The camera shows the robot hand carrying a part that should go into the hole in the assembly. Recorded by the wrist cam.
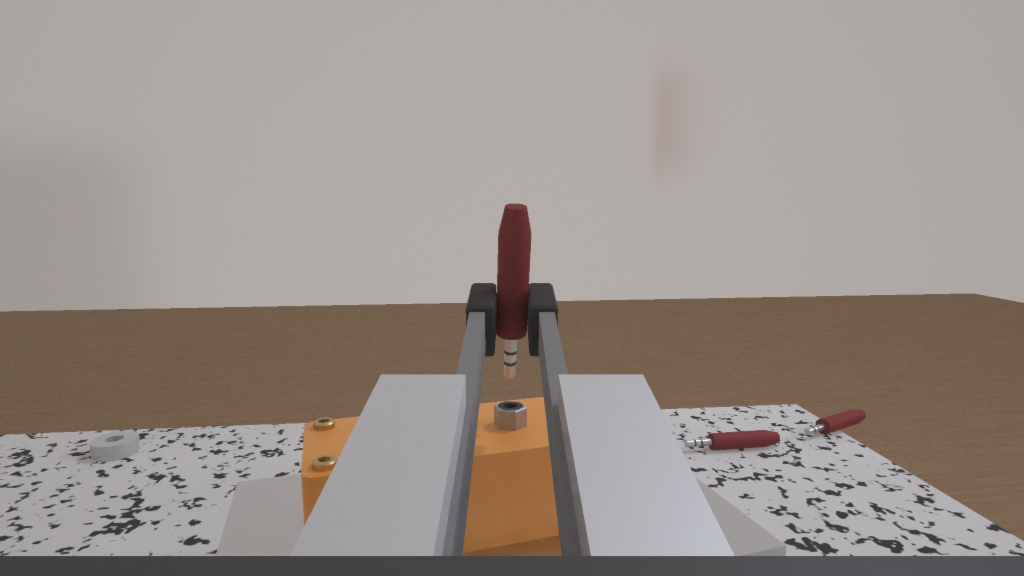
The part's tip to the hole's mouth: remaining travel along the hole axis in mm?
9.5 mm
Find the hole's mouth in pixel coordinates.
[510, 405]
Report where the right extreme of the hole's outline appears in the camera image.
[517, 405]
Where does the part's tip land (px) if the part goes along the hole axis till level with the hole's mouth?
[509, 407]
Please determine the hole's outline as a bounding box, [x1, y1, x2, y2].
[503, 403, 517, 408]
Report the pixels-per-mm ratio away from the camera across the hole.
1.2
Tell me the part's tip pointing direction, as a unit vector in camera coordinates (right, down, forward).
[-0.03, 0.91, 0.41]
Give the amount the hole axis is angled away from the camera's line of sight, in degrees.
70.0°
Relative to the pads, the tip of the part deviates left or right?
Left
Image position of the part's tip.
[509, 375]
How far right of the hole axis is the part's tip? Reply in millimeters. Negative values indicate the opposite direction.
-0.3
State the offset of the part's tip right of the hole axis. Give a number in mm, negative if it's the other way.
-0.3
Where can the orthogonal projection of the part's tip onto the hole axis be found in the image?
[510, 374]
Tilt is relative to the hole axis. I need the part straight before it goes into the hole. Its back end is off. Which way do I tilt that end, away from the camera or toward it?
Away from the camera.
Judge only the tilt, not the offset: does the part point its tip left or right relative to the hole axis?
Left
